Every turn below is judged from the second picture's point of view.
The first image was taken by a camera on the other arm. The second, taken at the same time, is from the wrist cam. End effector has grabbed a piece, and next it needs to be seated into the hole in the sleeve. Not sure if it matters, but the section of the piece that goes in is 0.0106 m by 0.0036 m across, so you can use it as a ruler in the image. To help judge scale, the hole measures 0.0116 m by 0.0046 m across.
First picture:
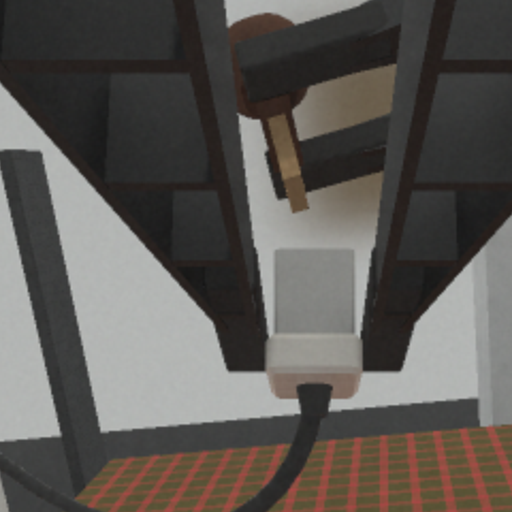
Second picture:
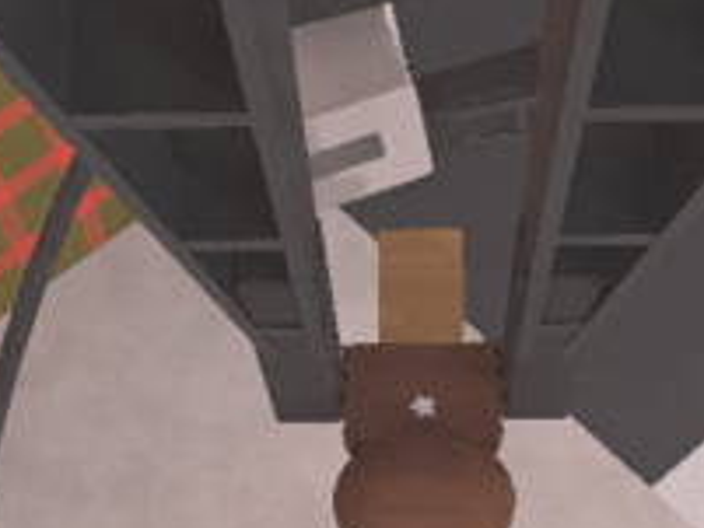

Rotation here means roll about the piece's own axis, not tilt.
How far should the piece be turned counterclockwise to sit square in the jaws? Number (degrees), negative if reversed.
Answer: 0

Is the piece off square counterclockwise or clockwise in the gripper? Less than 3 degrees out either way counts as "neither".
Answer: neither
